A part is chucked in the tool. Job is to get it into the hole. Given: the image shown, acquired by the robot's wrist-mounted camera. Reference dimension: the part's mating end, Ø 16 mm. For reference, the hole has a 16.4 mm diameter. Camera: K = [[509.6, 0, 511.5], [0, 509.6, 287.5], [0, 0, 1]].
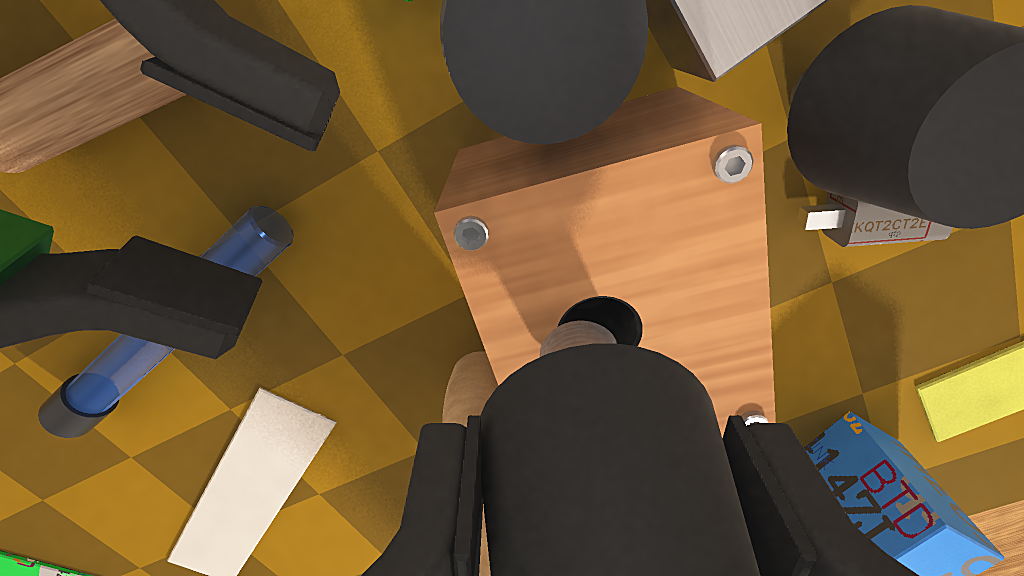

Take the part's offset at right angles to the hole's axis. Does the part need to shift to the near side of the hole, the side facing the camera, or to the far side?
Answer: near

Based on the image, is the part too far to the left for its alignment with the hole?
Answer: Yes
